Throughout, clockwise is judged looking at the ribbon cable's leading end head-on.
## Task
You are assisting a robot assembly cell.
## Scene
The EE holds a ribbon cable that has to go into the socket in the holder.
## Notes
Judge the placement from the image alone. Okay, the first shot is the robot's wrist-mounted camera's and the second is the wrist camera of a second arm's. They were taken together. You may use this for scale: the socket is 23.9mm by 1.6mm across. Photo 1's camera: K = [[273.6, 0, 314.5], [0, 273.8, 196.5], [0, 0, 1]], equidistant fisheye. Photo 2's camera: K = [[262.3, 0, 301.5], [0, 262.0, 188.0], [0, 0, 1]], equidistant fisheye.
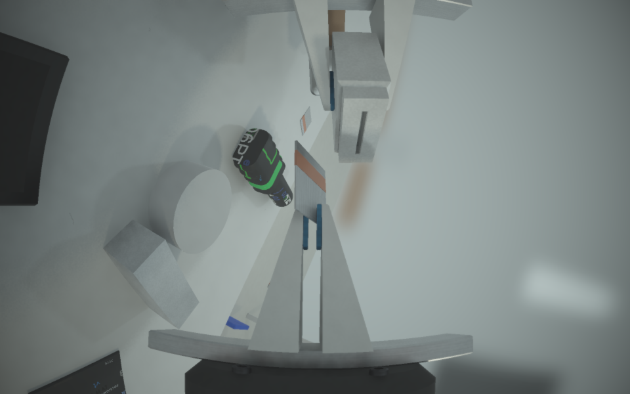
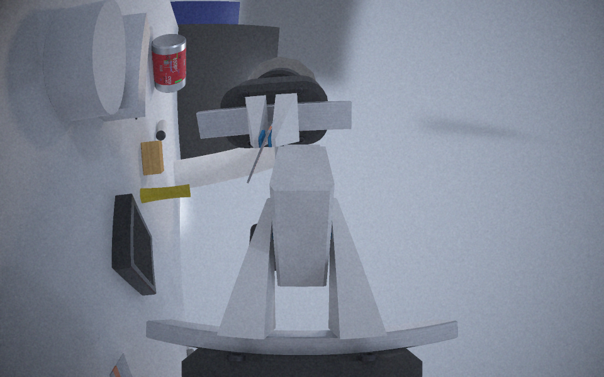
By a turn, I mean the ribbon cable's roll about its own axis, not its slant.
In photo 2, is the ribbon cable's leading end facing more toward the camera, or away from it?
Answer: toward

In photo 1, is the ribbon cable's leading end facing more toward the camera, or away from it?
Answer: away

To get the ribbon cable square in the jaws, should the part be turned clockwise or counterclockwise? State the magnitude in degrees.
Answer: counterclockwise, 27 degrees

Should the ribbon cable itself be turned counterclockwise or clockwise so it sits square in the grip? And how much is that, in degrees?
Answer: counterclockwise, 27 degrees
